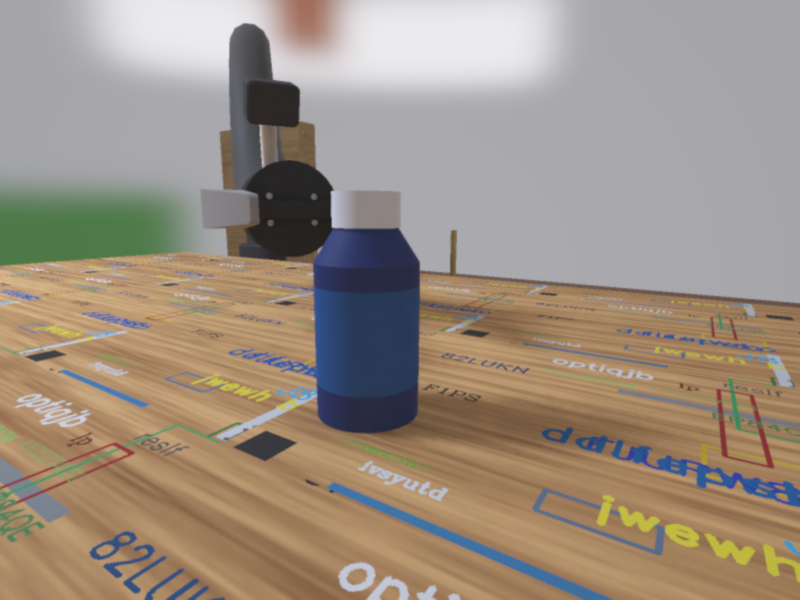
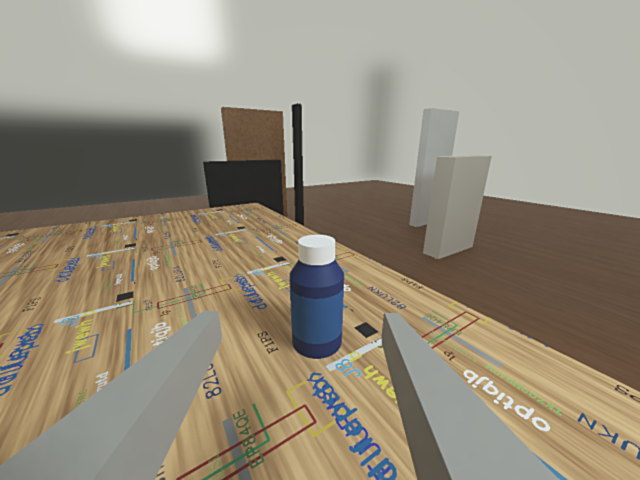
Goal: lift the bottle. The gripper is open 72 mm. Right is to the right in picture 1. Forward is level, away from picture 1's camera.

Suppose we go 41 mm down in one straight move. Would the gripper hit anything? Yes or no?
No
